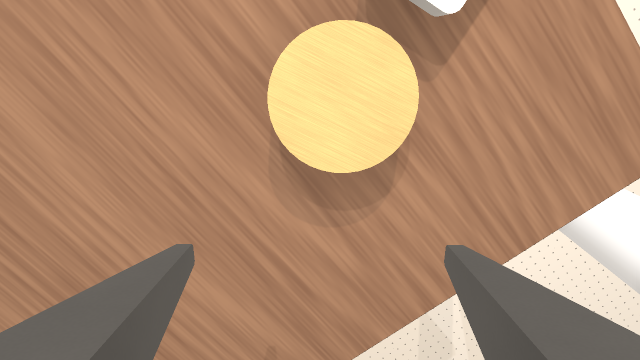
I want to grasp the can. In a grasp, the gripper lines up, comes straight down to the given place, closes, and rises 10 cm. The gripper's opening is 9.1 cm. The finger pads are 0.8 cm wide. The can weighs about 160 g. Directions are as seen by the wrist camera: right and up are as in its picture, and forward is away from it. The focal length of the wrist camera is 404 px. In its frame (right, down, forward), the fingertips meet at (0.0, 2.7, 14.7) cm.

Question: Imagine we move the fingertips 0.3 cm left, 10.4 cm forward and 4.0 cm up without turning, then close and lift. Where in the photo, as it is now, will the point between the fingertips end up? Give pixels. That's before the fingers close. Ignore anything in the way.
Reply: (314, 158)

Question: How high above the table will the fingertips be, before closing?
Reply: 2.3 cm

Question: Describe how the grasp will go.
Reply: A finger catches its edge, and pushes it aside.
